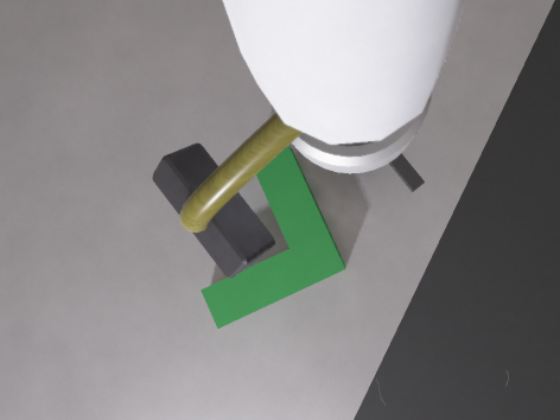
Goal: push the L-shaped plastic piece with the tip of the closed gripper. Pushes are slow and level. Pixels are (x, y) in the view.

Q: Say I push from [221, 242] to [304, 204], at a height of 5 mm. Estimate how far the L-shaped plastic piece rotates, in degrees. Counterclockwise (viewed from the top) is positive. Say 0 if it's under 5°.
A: -11

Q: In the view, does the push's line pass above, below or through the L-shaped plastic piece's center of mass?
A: Above it

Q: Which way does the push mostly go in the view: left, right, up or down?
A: right
